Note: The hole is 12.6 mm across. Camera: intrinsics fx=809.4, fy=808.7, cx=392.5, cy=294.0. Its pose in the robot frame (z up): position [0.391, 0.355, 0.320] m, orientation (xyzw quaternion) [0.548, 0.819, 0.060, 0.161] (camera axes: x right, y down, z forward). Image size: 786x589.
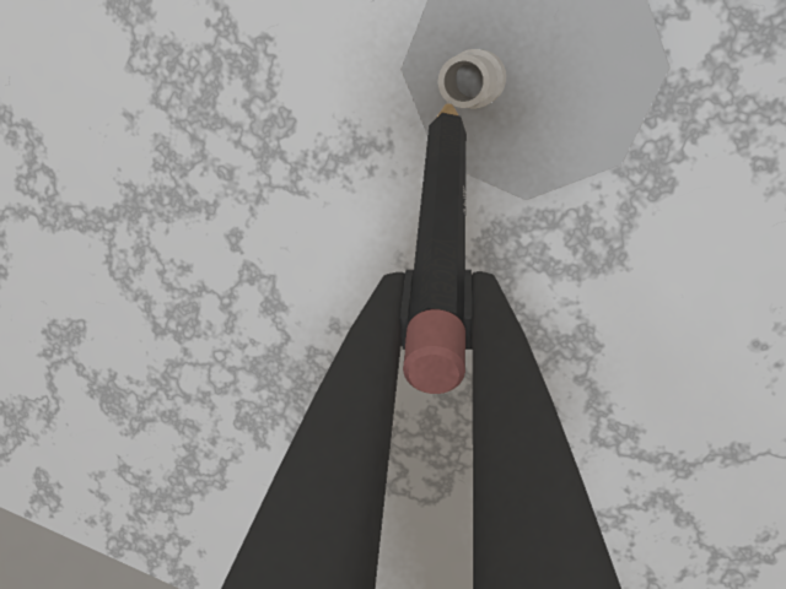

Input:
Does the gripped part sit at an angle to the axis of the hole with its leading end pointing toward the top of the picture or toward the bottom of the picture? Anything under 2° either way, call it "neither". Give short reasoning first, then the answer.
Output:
Leading end at (449, 102)
50 mm back along its center line: (444, 179)
If it were straight, that would be at (420, 113)
The difference has a component of 67.3 px toward the bottom of the picture
At about 4.3 px/mm, that's 67.3 / 4.3 = 15.7 mm
Its back end leans asin(15.7 / 50) = 18° that way, so its leading end points toward the top of the picture
Answer: Up
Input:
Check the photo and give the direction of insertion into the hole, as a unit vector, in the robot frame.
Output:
[0.00, 0.00, -1.00]
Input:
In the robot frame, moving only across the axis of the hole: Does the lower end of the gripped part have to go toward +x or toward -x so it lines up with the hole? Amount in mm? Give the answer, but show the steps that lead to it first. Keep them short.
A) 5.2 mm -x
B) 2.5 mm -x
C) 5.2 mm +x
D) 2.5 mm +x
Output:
Move to the right ≈ 1.0 mm, along [-0.36, 0.93, 0.00]
Move toward the bottom of the picture ≈ -5.2 mm, along [0.93, 0.36, 0.00]
x: 1.0 × -0.36 + -5.2 × 0.93 = -5.2 mm
Answer: A
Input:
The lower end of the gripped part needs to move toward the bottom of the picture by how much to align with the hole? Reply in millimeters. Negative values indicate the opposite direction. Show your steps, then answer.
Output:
Leading end at (449, 102), hole at (463, 81)
Gap along the axis ≈ 25.8 mm
Pushed straight in, it lands at (459, 98)
Its miss has a component of 16.8 px toward the bottom of the picture
Scale that way ≈ 3.24 px/mm
Offset = 16.8 / 3.24 = 5.2 mm
Answer: -5.2
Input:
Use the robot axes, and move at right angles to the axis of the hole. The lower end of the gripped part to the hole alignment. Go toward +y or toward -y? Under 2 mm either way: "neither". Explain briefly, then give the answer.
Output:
Move to the right ≈ 1.0 mm, along [-0.36, 0.93, 0.00]
Move toward the bottom of the picture ≈ -5.2 mm, along [0.93, 0.36, 0.00]
y: 1.0 × 0.93 + -5.2 × 0.36 = -0.9 mm
Answer: neither
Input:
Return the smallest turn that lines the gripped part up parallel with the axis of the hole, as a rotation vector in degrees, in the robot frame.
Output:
[13, -15, 0]
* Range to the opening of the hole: 26.6 cm
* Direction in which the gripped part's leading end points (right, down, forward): [0.08, -0.57, 0.82]
